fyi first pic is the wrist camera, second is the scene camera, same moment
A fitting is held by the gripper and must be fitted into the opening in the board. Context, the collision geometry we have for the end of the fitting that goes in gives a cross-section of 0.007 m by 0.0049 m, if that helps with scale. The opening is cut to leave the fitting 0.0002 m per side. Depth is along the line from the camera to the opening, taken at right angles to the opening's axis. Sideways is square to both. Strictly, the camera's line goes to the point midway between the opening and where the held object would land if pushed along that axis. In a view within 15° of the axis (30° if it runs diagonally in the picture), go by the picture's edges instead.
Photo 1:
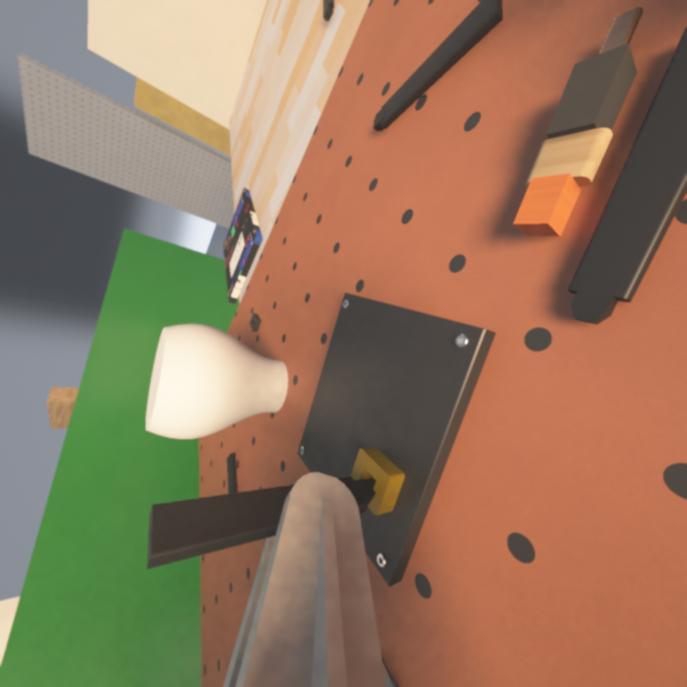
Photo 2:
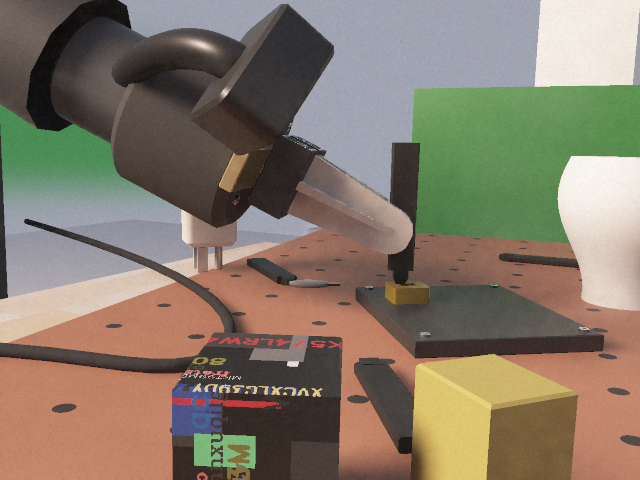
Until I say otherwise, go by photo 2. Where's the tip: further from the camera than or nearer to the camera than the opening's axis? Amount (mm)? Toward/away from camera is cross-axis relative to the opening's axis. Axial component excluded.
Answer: 0.9 mm further
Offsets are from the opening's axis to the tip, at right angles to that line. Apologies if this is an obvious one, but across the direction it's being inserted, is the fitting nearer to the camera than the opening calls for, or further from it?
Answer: further
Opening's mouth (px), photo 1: (367, 480)
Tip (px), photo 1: (371, 491)
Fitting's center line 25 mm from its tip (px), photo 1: (309, 503)
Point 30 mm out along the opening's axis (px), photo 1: (292, 492)
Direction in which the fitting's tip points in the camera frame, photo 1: [0.80, 0.15, 0.59]
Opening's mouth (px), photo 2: (407, 284)
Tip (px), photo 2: (399, 283)
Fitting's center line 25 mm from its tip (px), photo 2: (402, 230)
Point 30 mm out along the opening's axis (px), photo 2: (410, 220)
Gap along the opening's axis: 0.1 mm
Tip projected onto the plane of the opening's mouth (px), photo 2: (399, 283)
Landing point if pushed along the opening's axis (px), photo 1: (371, 491)
